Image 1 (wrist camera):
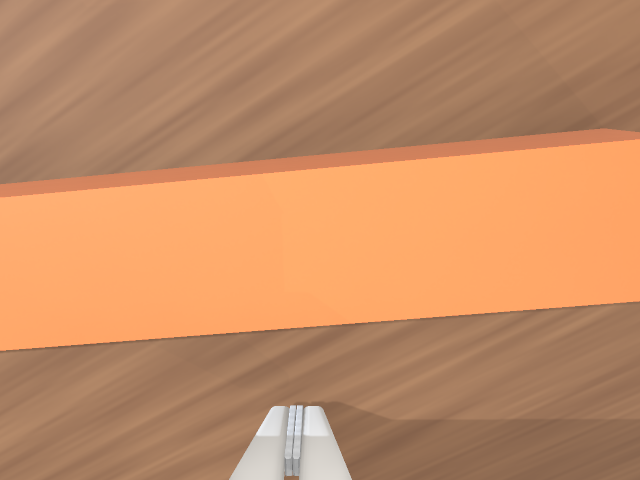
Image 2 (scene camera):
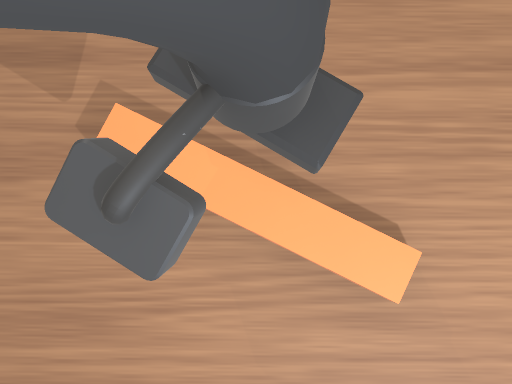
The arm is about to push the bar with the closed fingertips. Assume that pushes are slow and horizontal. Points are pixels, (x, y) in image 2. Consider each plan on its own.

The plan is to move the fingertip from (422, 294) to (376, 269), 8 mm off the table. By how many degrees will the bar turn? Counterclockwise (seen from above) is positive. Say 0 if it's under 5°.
0

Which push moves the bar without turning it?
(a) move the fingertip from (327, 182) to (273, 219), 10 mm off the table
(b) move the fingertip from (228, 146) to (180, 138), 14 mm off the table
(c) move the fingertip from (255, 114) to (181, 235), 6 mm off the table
(b)

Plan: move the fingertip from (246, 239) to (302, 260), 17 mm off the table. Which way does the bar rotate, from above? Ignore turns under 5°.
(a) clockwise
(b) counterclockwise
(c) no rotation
c

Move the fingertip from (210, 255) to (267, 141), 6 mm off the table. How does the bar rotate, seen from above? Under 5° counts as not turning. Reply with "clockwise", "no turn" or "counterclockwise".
clockwise

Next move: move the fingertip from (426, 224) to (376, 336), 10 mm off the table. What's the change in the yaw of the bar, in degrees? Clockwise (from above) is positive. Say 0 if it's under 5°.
24

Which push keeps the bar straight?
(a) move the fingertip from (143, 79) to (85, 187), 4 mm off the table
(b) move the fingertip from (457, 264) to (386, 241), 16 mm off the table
(b)

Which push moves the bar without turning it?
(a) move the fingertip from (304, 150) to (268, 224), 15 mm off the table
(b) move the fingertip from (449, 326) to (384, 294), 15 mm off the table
(b)

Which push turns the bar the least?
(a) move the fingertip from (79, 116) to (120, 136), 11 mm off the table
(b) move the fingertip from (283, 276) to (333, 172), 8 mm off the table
(a)
